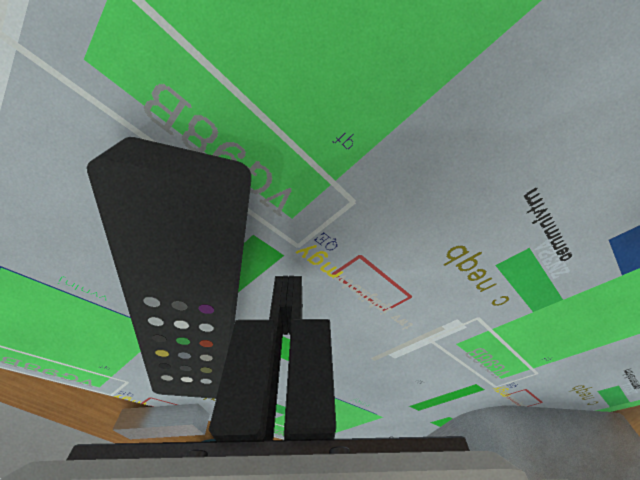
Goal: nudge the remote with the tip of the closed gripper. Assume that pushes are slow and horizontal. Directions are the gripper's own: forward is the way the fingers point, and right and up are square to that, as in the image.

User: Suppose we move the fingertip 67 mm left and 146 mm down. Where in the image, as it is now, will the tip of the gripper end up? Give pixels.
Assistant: (214, 408)

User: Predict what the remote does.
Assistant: It slides along with almost no turn.
